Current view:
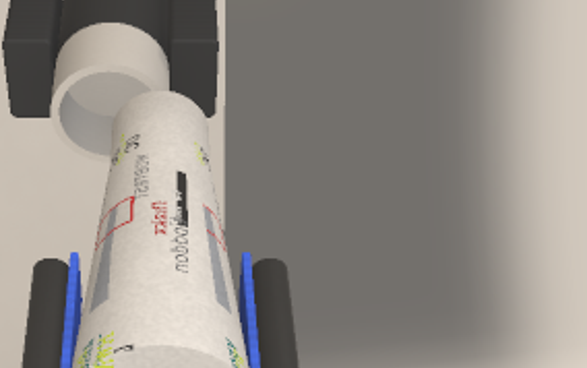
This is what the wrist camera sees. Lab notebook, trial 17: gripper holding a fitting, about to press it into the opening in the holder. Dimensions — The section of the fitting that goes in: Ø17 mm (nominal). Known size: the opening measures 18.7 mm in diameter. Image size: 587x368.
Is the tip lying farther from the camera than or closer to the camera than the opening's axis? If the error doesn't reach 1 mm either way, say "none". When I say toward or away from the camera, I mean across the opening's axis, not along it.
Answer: closer
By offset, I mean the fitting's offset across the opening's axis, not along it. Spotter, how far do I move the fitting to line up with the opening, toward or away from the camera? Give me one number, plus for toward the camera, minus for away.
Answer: -3.3 mm
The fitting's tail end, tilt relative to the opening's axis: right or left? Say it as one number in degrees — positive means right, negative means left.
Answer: 0.0
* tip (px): x=160, y=128
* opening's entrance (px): x=110, y=115
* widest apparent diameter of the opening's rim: 102 px
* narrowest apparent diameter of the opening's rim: 84 px
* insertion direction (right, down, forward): [0.00, -0.73, 0.69]
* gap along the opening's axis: 8.2 mm
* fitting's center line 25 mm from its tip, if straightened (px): x=160, y=223
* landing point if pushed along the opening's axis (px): x=160, y=101
